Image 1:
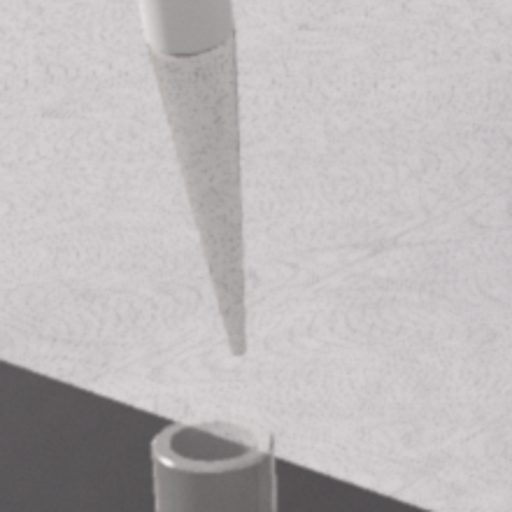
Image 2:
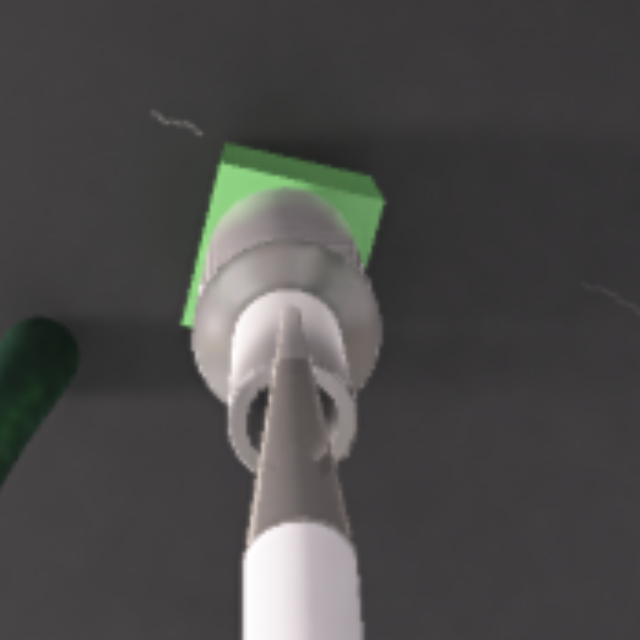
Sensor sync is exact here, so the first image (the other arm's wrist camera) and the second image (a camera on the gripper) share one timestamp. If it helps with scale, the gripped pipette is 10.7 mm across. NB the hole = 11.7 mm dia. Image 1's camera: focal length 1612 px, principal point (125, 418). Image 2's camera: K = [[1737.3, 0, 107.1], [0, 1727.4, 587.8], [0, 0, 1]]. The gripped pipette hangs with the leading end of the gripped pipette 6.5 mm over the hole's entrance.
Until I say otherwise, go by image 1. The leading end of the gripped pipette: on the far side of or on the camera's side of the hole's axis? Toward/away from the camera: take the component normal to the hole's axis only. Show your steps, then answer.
Image 1: tip at (238, 351), hole at (212, 441)
Image 2: tip at (291, 312), hole at (292, 422)
Let g be the gap along the axis, d the offset away from image 1's camera, and s the offset to the right in image 1
s ≈ 4.1 mm
In image 1 it looks 12.4 mm out along the axis: 0.89 g + 0.46 d = 12.4
In image 2 it looks -13.1 mm out along the axis: 0.24 g - 0.95 d - 0.22 s = -13.1
Solving: g = 6.5 mm, d = 14.5 mm
=> Far side
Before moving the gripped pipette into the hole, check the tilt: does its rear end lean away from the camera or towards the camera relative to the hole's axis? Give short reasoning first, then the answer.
If it were straight, the gripped pipette would be seen about 66° from end-on
It's seen about 49° from end-on
Its rear end leans 66 - 49 = 17° towards the camera, so its tip points away from the camera
=> Towards
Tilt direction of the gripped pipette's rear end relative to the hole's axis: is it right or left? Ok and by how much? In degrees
5° left
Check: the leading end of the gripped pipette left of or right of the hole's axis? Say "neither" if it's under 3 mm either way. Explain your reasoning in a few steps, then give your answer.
Tip at (238, 351), hole at (212, 441)
Gap along the axis ≈ 6.5 mm
Pushed straight in, it lands at (240, 393)
Its miss has a component of 29.8 px right
Scale that way ≈ 7.29 px/mm
Offset = 29.8 / 7.29 = 4.1 mm
=> Right
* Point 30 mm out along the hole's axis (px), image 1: (202, 228)
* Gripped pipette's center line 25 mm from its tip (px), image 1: (216, 207)
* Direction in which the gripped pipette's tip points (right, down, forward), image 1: [0.16, 0.72, 0.68]
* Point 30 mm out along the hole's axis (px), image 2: (296, 488)
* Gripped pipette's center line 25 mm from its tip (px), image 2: (295, 423)
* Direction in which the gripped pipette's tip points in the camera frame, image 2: [0.07, -0.61, 0.79]
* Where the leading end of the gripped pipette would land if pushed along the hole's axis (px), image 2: (290, 303)
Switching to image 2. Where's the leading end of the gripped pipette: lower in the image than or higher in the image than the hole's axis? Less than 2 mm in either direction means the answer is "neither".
Higher
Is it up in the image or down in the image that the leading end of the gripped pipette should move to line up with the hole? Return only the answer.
Down
